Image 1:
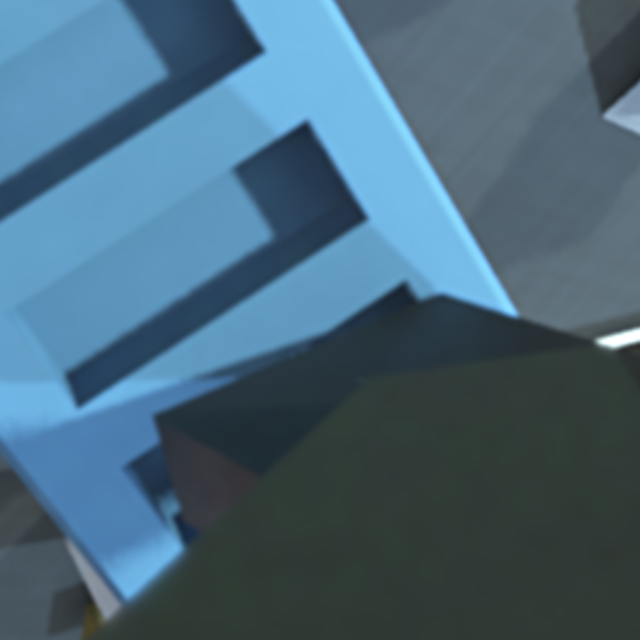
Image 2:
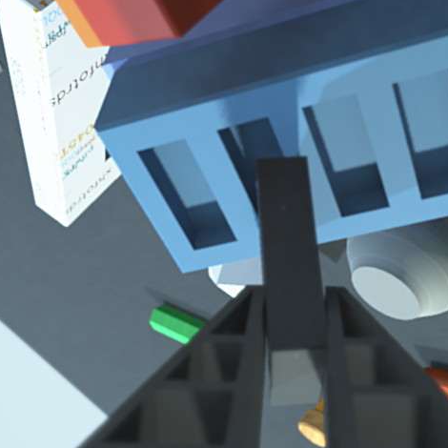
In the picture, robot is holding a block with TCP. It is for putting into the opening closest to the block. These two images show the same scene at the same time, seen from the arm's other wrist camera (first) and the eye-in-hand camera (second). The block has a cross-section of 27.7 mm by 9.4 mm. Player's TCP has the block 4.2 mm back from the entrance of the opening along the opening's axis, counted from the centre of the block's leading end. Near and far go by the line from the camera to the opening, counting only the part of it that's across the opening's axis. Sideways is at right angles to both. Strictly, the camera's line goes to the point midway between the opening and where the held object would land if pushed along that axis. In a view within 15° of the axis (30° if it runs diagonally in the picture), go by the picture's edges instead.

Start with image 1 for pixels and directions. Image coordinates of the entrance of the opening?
(296, 417)
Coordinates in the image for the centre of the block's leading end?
(314, 401)
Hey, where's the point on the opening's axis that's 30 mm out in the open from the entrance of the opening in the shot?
(392, 588)
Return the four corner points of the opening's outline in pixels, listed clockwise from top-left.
(120, 467), (406, 278), (463, 370), (186, 555)
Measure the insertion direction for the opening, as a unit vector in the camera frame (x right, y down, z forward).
[-0.32, -0.32, 0.89]
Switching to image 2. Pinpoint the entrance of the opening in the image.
(266, 180)
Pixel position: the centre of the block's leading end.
(281, 198)
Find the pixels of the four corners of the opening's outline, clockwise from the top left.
(216, 130), (268, 116), (312, 224), (265, 234)
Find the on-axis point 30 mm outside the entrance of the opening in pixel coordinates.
(259, 289)
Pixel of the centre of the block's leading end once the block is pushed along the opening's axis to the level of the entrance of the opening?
(281, 185)
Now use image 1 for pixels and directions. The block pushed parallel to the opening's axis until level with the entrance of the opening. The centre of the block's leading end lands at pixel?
(303, 382)
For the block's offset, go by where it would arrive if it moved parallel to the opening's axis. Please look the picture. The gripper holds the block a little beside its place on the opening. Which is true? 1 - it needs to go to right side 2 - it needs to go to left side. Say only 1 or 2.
2
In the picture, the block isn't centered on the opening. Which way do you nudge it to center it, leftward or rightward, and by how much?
Leftward, 2.1 mm
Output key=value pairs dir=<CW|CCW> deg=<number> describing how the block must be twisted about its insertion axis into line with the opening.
dir=CCW deg=18
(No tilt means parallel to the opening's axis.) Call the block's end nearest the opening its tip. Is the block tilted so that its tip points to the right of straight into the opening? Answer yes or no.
no
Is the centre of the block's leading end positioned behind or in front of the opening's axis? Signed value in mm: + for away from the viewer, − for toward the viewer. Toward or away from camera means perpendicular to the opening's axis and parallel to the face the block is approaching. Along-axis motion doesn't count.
-2.6
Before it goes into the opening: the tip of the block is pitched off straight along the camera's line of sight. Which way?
Away from the lens
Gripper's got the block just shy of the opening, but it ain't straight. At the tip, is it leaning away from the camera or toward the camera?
Away
